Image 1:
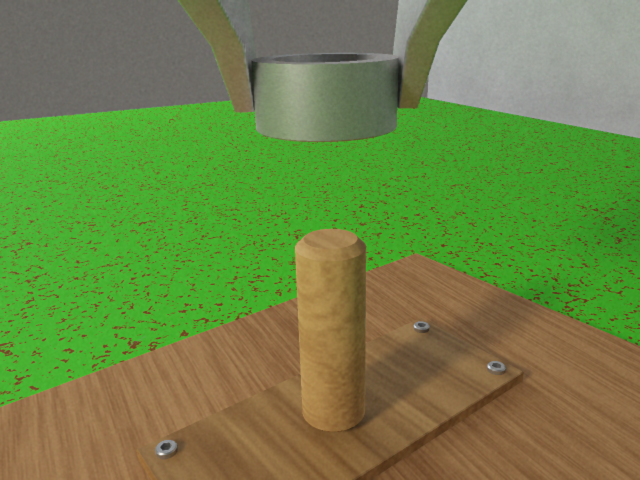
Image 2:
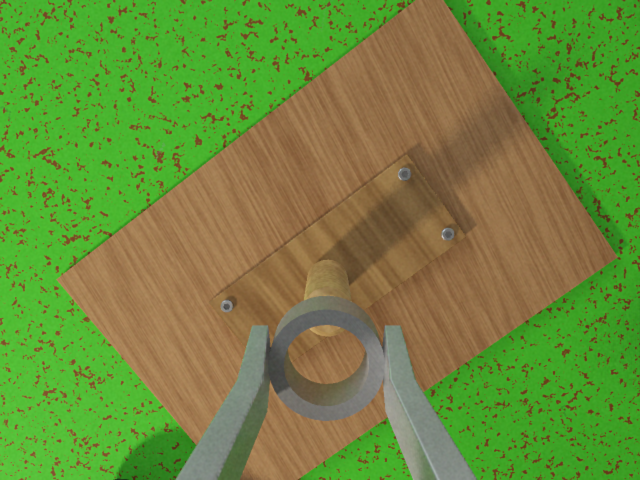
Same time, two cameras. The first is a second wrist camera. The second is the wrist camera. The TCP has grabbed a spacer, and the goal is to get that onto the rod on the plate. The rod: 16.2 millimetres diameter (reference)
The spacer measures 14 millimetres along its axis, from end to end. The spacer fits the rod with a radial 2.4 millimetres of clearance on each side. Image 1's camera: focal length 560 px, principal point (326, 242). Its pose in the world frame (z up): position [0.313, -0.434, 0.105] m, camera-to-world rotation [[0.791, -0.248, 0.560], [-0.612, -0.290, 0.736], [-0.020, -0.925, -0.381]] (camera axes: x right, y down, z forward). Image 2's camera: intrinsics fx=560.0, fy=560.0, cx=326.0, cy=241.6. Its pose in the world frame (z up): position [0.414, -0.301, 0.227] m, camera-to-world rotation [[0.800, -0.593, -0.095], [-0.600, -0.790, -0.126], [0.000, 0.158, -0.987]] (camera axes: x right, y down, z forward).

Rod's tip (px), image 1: (330, 238)
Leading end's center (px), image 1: (326, 127)
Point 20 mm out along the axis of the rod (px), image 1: (328, 151)
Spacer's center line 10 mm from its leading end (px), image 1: (325, 77)
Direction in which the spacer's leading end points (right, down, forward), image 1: [0.02, 0.92, 0.38]
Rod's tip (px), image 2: (327, 313)
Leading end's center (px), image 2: (326, 347)
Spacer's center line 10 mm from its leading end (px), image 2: (326, 360)
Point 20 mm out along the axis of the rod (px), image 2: (327, 334)
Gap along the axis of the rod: 25.4 mm
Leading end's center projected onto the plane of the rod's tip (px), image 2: (326, 319)
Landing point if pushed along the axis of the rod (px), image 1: (328, 241)

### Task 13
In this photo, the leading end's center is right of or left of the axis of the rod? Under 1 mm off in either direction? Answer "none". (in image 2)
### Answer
none

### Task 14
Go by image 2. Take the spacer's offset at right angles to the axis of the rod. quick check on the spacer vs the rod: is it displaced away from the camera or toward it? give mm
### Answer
away from the camera, 1.9 mm

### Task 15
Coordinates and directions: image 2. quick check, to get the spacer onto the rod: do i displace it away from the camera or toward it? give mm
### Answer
toward the camera, 1.9 mm

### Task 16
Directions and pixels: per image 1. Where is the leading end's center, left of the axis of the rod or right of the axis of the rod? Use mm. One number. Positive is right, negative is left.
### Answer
-0.4

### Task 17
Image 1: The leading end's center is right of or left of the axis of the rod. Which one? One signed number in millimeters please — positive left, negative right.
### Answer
0.4
